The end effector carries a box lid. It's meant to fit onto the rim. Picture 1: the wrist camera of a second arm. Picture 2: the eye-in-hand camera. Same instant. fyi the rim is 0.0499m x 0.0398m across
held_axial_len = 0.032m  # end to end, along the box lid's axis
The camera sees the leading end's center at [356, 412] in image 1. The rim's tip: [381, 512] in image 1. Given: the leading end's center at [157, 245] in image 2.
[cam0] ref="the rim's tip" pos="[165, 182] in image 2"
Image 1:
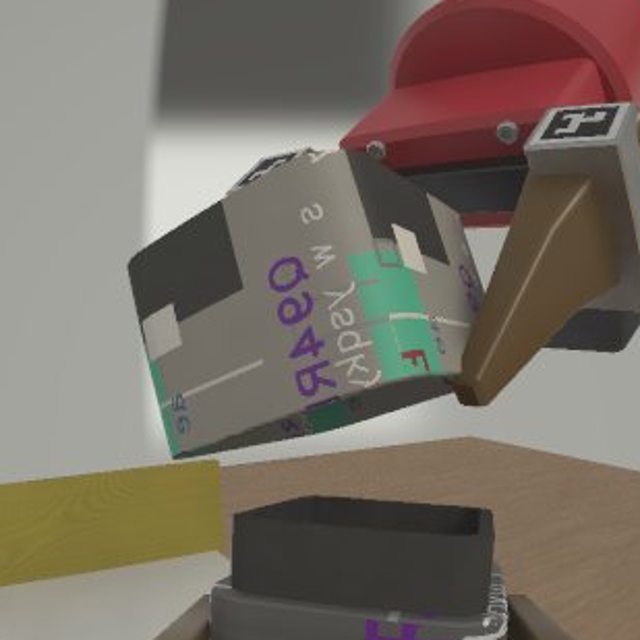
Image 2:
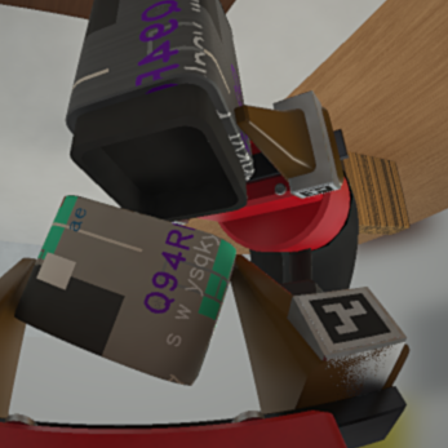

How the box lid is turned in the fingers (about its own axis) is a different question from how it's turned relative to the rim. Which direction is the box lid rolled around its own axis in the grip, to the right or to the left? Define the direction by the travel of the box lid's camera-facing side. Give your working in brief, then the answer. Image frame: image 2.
Across its leading end, its midline runs from [87, 224] to [233, 267]
Square in the fingers, that would run from [84, 219] to [230, 270]
So it's rolled about 12° to the left
Answer: Left
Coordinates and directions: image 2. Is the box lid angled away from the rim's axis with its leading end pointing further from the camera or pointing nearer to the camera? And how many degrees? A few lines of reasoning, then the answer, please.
If it were straight, the box lid would be seen about 67° from end-on
It's seen about 78° from end-on
Its rear end leans 78 - 67 = 11° further from the camera, so its leading end points nearer to the camera
Answer: Nearer, 11°
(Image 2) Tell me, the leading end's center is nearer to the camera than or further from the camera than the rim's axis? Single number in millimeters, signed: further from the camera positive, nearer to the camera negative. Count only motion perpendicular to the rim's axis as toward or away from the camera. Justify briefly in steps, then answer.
Image 2: leading end at [157, 245], rim at [165, 182]
Image 1: leading end at [356, 412], rim at [381, 512]
Let g be the gap along the axis, d the offset away from image 2's camera, and s the offset to the right in image 2
s ≈ -1.9 mm
In image 2 it looks 18.3 mm out along the axis: 0.85 g + 0.53 d + 0.01 s = 18.3
In image 1 it looks 16.7 mm out along the axis: 0.99 g - 0.09 d - 0.06 s = 16.7
Solving: g = 17.4 mm, d = 6.7 mm
Answer: +6.7
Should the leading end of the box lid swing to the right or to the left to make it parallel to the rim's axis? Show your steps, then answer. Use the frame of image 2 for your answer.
Leading end at [157, 245]
30 mm back along its center line: [120, 345]
If it were straight, that would be at [151, 350]
The difference has a component of 32.8 px to the left
At about 3.77 px/mm, that's 32.8 / 3.77 = 8.7 mm
Its rear end leans asin(8.7 / 30) = 17° that way, so its leading end points to the right
Answer: Left
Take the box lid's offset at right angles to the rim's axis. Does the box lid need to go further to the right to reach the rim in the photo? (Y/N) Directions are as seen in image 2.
Y
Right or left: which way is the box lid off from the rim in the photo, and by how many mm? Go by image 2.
Left, 1.9 mm
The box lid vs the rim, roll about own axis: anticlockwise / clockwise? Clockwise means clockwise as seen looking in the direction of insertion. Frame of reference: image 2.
Clockwise
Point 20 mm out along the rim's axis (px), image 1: [388, 400]
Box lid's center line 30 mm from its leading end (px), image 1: [309, 250]
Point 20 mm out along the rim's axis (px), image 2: [163, 245]
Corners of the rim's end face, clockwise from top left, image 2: [60, 149], [202, 111], [251, 207], [141, 227]
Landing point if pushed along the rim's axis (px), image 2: [159, 193]
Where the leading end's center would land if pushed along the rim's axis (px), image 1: [349, 513]
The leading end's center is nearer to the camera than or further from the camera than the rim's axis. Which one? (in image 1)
Nearer
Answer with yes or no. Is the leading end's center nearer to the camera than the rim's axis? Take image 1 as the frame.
Yes
